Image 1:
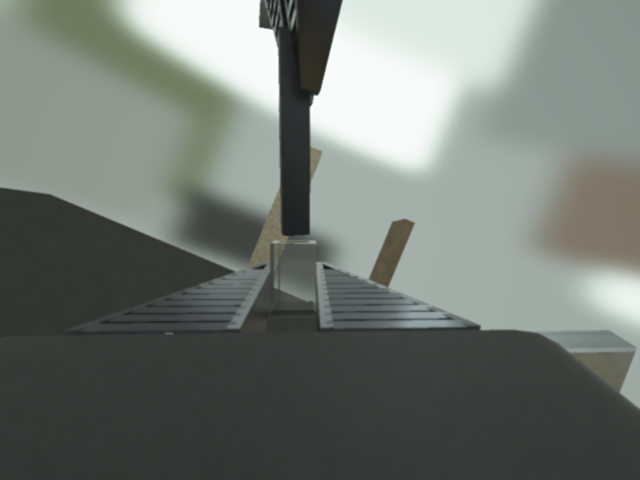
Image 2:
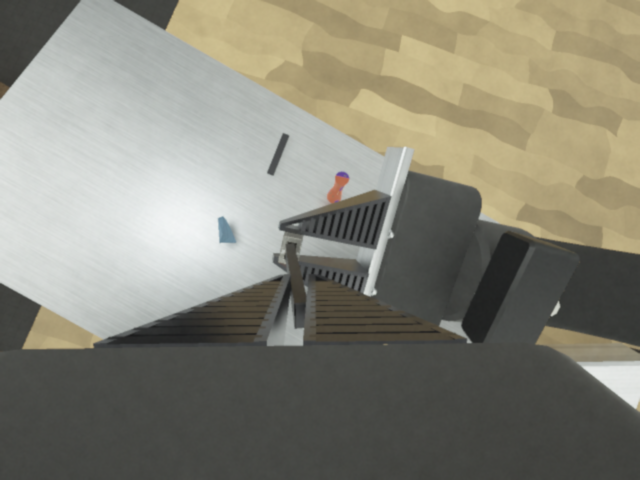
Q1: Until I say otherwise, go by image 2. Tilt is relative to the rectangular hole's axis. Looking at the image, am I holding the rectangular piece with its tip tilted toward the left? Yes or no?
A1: Yes
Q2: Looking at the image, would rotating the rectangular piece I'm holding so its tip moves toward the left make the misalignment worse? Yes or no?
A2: Yes
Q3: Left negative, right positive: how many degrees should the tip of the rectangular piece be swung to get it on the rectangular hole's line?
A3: 8°
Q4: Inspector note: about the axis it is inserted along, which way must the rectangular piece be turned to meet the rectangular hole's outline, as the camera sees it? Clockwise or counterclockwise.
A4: clockwise
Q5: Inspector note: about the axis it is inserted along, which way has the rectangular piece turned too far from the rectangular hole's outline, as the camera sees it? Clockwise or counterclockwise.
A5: counterclockwise
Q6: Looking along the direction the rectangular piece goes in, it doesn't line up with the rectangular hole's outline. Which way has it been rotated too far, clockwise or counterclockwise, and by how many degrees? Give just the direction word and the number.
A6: counterclockwise 12
